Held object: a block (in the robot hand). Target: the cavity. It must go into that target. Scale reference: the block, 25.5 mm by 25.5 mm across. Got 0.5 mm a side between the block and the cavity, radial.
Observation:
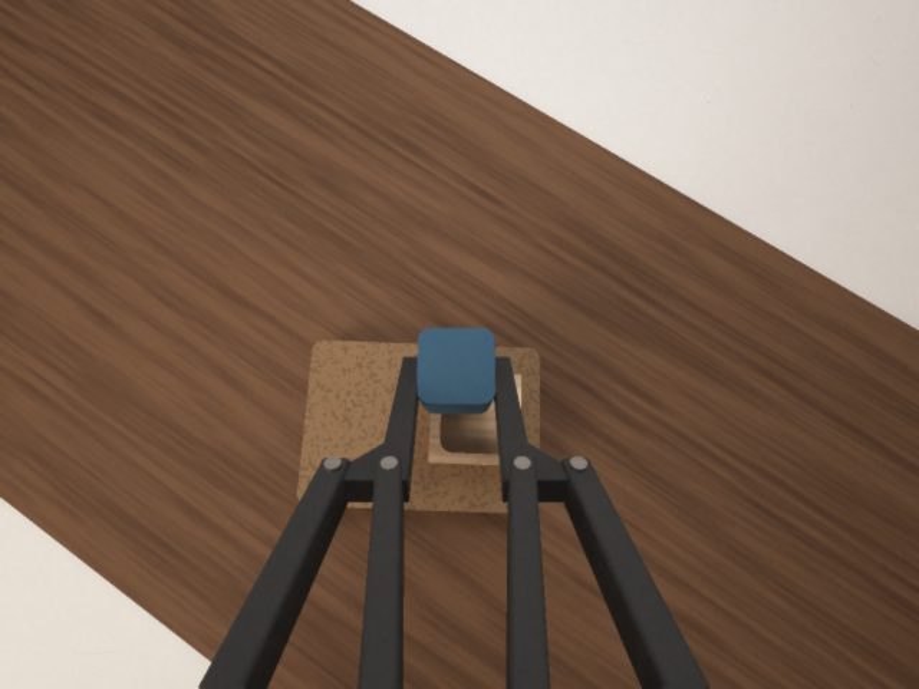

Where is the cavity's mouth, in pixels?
(475, 417)

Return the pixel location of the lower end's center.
(456, 380)

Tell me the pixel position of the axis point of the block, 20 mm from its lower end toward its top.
(456, 371)

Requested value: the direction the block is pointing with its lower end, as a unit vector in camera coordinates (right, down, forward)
[0.00, 0.23, 0.97]

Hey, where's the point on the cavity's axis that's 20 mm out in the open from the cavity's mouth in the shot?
(478, 412)

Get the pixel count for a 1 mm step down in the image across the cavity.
2.7

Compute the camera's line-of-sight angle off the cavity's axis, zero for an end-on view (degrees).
6

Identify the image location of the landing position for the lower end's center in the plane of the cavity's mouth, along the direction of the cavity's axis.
(456, 380)

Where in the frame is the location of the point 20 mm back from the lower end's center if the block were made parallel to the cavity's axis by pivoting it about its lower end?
(457, 371)

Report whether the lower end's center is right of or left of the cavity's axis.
Left

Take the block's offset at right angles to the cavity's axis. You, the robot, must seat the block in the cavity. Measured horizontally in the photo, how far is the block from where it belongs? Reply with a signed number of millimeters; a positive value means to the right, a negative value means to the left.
-7.2 mm

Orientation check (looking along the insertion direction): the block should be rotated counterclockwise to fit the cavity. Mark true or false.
False

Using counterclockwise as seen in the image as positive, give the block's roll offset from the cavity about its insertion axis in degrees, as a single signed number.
2

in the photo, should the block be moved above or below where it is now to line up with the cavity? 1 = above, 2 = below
2

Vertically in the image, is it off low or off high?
High

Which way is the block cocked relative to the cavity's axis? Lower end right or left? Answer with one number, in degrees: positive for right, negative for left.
1
